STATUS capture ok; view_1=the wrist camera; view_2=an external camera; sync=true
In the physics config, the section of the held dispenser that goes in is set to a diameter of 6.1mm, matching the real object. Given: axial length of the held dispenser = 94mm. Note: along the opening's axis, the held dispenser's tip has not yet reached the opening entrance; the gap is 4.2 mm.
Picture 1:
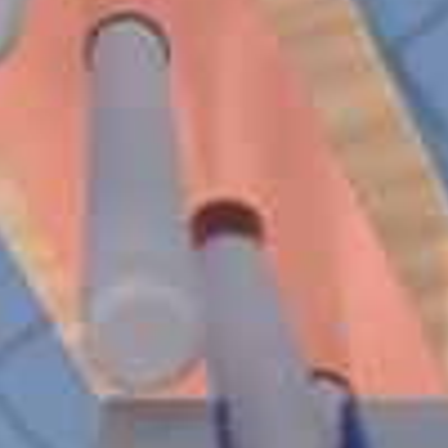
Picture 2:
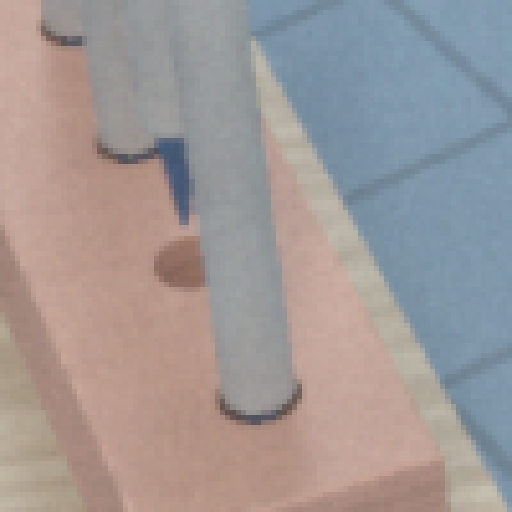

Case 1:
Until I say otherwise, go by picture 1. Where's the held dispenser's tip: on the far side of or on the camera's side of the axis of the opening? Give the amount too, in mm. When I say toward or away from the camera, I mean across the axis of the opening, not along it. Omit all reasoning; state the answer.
camera's side, 3 mm
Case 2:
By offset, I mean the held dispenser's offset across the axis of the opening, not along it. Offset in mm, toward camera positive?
3 mm
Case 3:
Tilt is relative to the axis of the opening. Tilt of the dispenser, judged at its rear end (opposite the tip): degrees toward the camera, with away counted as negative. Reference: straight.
6°
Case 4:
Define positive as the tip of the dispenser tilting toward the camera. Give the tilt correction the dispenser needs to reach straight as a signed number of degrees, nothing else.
6
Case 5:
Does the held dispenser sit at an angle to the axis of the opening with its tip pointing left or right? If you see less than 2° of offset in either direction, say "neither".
neither
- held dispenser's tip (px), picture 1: (219, 231)
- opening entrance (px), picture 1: (225, 236)
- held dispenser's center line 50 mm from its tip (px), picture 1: (260, 389)
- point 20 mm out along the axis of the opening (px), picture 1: (239, 303)
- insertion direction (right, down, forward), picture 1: [-0.02, -0.29, 0.96]
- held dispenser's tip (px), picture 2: (185, 224)
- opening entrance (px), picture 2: (194, 261)
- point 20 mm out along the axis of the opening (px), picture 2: (177, 141)
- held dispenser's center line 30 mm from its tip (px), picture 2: (163, 26)
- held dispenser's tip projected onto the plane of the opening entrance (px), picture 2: (188, 248)
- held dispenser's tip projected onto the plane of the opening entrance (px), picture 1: (216, 219)
